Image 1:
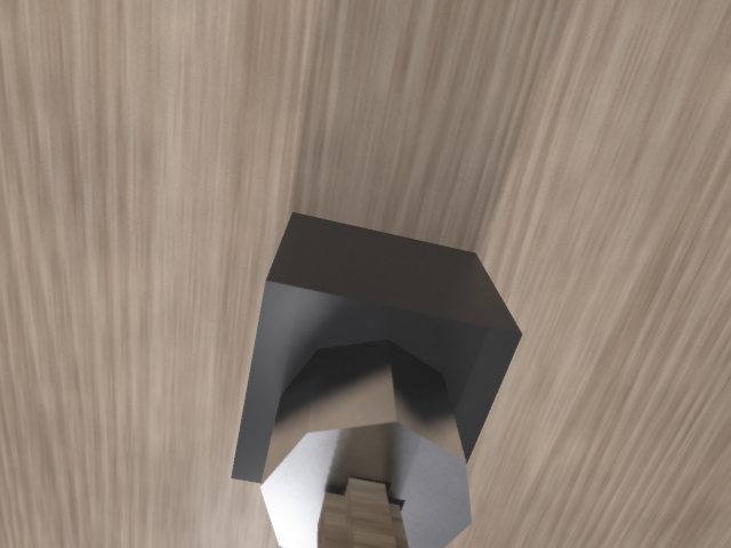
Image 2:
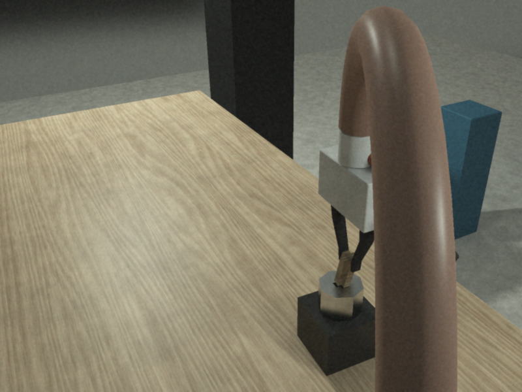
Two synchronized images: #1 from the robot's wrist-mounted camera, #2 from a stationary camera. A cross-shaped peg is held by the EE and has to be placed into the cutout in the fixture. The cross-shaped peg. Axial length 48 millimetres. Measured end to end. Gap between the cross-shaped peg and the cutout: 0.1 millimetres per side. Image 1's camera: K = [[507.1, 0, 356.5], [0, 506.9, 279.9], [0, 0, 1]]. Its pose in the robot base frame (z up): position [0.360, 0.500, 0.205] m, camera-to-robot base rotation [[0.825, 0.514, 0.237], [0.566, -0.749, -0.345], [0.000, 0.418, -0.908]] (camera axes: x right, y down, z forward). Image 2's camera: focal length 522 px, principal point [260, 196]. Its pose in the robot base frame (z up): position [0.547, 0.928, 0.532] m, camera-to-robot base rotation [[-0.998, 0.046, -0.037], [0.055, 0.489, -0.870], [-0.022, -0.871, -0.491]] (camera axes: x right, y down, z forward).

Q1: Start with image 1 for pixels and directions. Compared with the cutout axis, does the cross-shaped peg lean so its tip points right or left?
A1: Left
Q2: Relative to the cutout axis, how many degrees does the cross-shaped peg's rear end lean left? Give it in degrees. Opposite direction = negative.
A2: -3.5
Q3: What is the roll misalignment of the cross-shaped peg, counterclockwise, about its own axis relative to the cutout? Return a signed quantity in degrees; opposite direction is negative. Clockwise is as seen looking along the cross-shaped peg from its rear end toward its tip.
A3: 0.0
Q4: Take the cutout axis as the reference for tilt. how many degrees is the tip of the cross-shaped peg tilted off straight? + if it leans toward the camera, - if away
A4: -13.6°
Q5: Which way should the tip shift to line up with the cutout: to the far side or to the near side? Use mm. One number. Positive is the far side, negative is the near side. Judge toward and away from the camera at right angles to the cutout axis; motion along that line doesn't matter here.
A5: 0.4
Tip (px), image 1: [358, 513]
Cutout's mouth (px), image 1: [364, 506]
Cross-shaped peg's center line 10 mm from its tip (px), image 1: [360, 539]
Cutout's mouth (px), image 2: [341, 283]
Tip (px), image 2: [342, 281]
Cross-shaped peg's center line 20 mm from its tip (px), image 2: [345, 271]
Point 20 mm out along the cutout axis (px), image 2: [342, 270]
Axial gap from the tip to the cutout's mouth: 2.4 mm
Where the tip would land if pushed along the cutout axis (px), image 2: [342, 282]
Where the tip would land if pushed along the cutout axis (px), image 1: [358, 505]
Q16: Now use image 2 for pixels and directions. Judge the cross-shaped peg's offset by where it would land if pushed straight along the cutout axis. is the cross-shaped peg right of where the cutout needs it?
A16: yes
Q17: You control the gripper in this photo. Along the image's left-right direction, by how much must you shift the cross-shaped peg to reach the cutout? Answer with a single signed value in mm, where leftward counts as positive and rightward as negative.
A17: +1.4 mm
